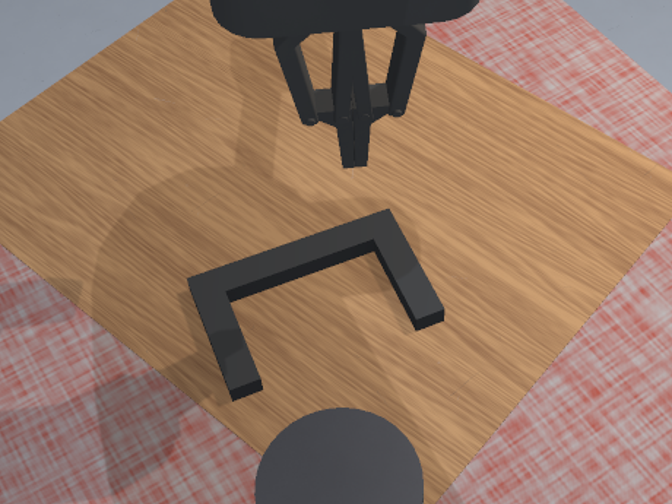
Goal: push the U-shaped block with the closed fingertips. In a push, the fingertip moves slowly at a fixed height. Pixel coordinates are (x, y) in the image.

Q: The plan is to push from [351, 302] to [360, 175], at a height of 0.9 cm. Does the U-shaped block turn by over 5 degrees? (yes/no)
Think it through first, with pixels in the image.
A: In the image, it goes mostly up.
The center of mass is at [308, 284].
The push's line passes right of the center of mass.
Pushing up, right of the center of mass, turns it counterclockwise.
Answer: yes
